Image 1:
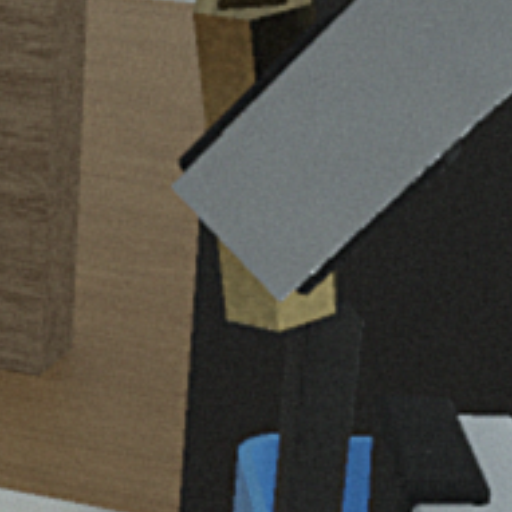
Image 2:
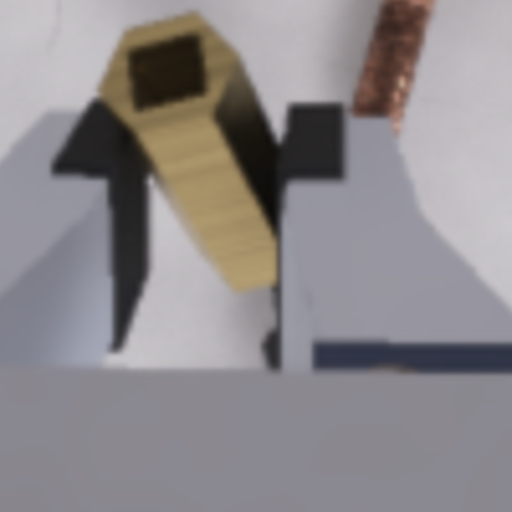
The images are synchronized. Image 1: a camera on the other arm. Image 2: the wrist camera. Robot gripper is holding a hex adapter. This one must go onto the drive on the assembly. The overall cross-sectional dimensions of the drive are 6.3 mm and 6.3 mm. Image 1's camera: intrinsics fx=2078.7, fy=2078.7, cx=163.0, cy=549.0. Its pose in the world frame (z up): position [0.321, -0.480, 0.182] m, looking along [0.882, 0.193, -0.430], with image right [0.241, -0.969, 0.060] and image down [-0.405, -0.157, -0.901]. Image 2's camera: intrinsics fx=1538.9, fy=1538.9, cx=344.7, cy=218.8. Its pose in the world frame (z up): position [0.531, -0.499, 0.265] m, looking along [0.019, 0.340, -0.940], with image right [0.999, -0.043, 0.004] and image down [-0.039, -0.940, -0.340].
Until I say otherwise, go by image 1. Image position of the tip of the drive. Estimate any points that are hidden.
(326, 311)
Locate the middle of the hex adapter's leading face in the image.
(282, 303)
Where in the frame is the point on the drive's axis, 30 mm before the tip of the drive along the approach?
(354, 27)
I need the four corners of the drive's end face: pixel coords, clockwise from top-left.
(289, 302), (345, 301), (364, 320), (306, 322)
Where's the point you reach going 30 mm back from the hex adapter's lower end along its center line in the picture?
(256, 26)
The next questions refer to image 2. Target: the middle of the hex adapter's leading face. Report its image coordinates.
(258, 240)
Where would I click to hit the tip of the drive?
(309, 280)
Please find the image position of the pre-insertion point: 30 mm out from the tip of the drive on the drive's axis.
(303, 175)
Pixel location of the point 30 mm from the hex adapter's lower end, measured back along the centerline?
(177, 90)
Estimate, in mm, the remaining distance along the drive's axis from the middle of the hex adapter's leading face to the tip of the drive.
2 mm
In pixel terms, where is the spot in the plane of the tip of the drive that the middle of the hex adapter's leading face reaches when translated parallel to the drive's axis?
(259, 246)
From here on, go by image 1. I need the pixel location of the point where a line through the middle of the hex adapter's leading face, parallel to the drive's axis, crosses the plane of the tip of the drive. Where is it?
(281, 321)
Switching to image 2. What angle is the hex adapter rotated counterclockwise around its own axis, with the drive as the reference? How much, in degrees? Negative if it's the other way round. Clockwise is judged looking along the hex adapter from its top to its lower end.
-19
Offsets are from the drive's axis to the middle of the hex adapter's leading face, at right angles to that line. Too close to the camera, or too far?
Too far.
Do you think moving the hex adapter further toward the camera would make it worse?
No
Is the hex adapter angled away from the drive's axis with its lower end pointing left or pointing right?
Right
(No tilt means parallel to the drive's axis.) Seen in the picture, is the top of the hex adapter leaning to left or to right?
left
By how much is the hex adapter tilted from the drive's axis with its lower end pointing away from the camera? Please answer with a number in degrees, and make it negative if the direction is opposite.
-9
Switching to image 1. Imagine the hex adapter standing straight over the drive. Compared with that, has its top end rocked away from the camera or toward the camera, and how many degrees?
Toward the camera, 10 degrees.
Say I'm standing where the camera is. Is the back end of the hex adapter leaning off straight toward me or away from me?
Toward
